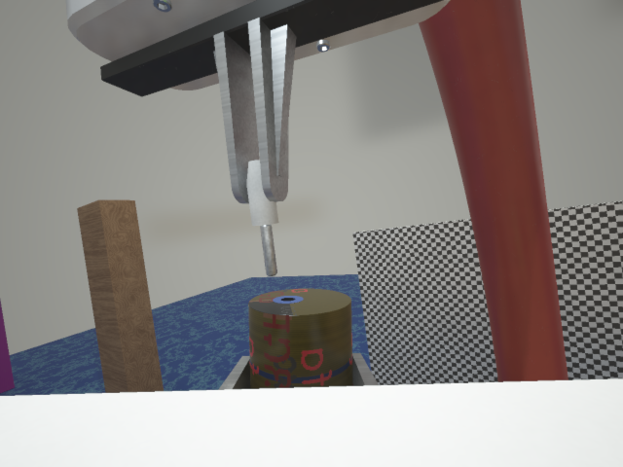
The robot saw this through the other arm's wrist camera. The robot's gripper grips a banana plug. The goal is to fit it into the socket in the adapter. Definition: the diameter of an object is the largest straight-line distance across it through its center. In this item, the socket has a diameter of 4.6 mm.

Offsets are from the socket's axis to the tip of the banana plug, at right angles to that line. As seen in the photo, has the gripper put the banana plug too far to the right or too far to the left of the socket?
It has put it too far to the left.

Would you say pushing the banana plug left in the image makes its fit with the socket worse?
Yes

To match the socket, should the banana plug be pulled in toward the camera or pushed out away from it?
Pulled in

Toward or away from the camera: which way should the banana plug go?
Toward the camera

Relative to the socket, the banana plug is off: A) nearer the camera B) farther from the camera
B

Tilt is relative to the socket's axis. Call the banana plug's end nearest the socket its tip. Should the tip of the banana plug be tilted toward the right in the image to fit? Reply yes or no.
no

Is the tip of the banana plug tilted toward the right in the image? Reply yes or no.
yes

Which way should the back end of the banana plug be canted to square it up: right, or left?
It should be canted right.

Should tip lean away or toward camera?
toward

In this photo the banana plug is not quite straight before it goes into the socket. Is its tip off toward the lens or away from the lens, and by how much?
Away from the lens, 6.0°
